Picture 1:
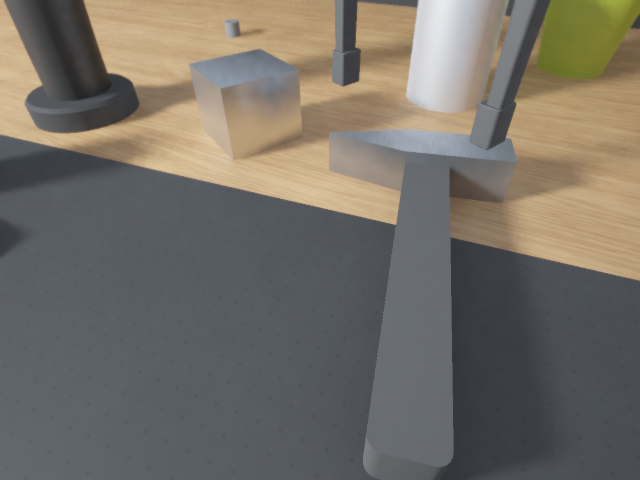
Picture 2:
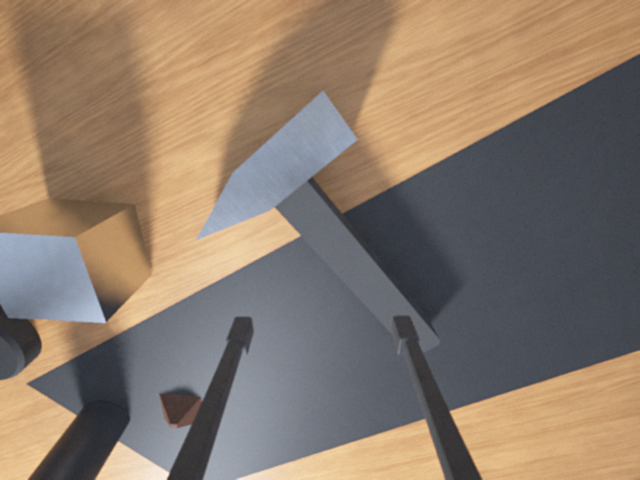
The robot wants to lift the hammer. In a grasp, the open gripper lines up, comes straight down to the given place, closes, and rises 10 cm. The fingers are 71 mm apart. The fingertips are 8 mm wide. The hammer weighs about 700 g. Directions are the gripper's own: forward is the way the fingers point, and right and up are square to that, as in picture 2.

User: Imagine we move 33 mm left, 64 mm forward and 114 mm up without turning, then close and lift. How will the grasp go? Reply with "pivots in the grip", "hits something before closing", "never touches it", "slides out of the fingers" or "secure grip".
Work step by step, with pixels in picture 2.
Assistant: Open fingertips: [192, 76] and [325, 75]
Their height above the table: 16 mm
Way in: clear.
Between the pads: nothing. They close 3 mm to the side of it.
Answer: never touches it

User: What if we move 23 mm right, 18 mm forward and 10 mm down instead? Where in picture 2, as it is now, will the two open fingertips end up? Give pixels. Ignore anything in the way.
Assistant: [300, 315] and [421, 314]

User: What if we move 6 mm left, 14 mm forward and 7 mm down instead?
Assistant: [249, 316] and [373, 315]
